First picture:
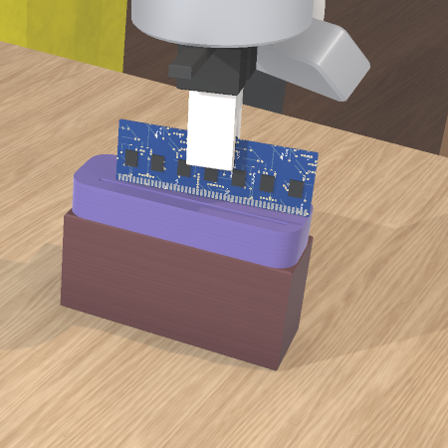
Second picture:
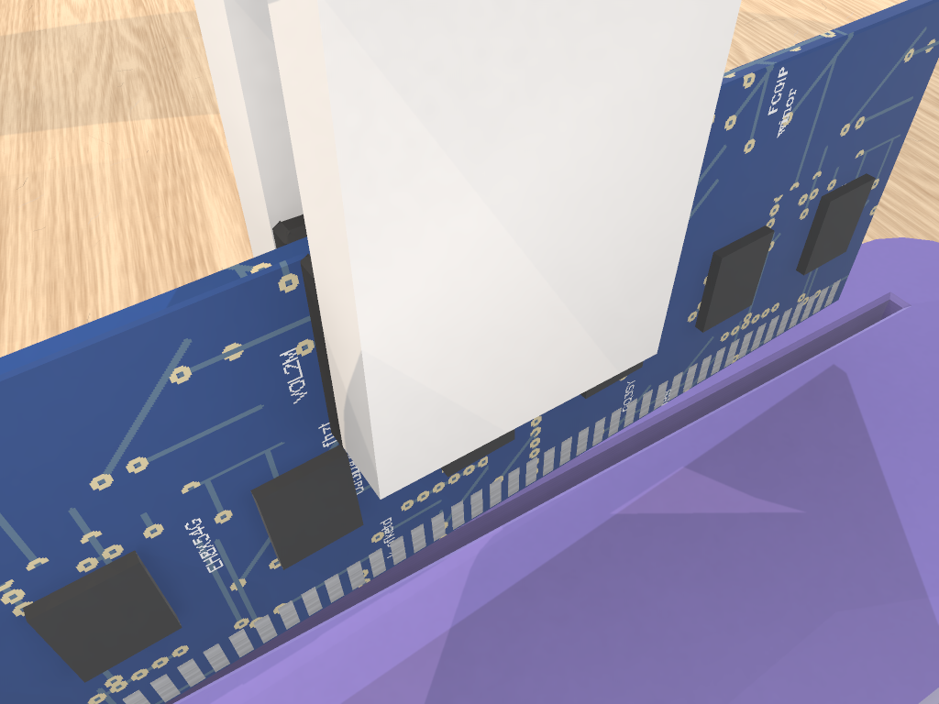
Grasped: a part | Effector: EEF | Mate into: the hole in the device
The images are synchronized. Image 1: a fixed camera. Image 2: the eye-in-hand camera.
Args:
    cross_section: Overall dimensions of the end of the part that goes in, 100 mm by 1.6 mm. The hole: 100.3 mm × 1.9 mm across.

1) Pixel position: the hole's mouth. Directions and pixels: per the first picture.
[189, 200]
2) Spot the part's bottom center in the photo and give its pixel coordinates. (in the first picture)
[209, 197]
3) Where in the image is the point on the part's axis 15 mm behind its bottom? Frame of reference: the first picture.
[211, 170]
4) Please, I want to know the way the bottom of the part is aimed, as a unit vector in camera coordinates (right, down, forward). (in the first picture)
[0.01, 0.90, 0.44]
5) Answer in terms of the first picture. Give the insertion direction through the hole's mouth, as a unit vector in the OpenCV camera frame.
[0.00, 0.89, 0.45]
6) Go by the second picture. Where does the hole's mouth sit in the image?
[555, 483]
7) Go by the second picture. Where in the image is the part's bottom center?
[472, 511]
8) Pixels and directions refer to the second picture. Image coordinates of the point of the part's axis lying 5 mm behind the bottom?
[470, 479]
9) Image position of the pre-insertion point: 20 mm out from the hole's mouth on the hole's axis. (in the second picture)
[564, 340]
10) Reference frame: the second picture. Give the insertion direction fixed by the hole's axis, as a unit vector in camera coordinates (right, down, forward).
[0.04, 0.70, 0.71]
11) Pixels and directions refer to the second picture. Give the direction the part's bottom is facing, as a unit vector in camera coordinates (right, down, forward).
[0.02, 0.70, 0.71]
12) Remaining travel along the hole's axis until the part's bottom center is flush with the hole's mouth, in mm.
4.2 mm
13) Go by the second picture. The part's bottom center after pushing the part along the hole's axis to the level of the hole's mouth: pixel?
[474, 535]
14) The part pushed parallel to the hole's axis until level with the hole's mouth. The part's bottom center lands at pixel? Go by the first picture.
[208, 204]
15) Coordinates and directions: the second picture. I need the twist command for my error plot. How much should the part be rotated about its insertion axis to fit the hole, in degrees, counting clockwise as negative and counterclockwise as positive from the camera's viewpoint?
-4°
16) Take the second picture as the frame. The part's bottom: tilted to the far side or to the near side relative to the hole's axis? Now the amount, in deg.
0°
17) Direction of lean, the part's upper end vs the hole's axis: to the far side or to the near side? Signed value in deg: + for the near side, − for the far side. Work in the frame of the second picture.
0
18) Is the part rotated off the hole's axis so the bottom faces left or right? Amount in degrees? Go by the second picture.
Left, 1°
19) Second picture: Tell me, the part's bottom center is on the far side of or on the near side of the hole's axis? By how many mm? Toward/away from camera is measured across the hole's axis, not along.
Near side, 6.0 mm
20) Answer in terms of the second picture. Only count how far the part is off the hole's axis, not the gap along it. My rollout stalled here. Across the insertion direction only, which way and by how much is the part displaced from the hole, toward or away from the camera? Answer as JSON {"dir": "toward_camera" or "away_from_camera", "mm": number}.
{"dir": "toward_camera", "mm": 6.0}
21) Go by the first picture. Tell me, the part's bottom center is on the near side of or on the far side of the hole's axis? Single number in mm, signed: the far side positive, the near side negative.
-1.9
